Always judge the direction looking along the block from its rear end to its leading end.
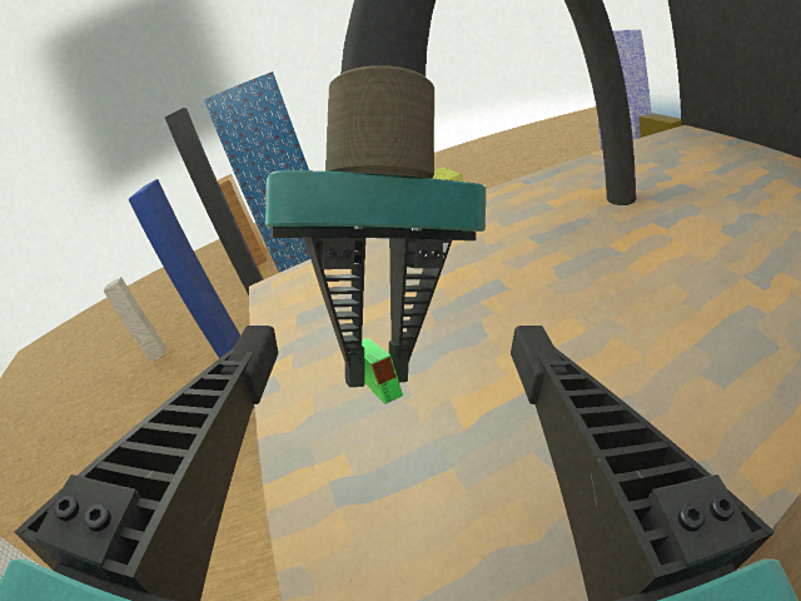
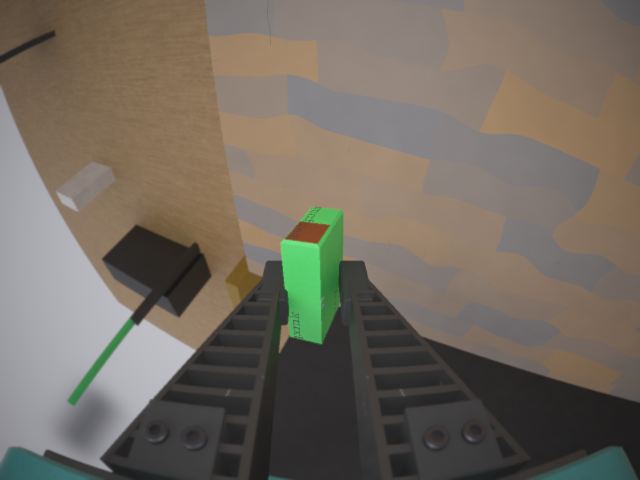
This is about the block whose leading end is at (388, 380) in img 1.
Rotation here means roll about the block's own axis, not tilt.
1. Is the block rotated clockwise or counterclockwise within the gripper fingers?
clockwise
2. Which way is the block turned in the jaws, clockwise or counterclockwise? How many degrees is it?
19° clockwise
